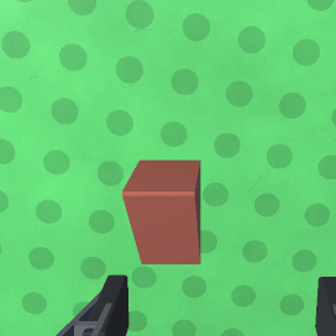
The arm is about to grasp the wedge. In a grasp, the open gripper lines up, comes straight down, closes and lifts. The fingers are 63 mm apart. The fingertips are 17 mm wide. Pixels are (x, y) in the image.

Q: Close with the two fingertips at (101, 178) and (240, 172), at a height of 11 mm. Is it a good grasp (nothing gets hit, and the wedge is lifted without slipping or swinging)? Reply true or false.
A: true
